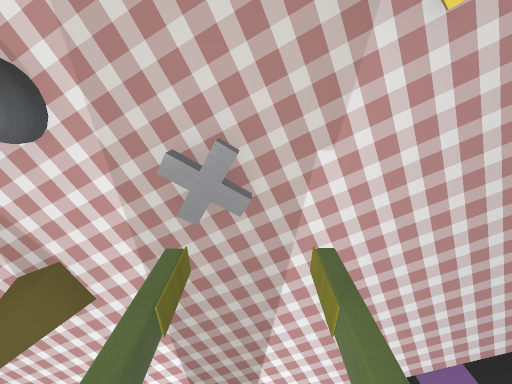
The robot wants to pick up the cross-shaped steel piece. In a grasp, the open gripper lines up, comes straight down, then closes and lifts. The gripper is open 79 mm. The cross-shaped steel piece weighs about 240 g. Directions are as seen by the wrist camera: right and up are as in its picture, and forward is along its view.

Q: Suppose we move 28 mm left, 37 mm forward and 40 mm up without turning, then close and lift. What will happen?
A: It's held firmly, and lifts cleanly.

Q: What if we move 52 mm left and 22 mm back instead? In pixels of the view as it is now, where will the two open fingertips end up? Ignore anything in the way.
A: (80, 272) and (226, 271)

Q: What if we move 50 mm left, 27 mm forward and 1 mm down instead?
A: (136, 248) and (237, 248)
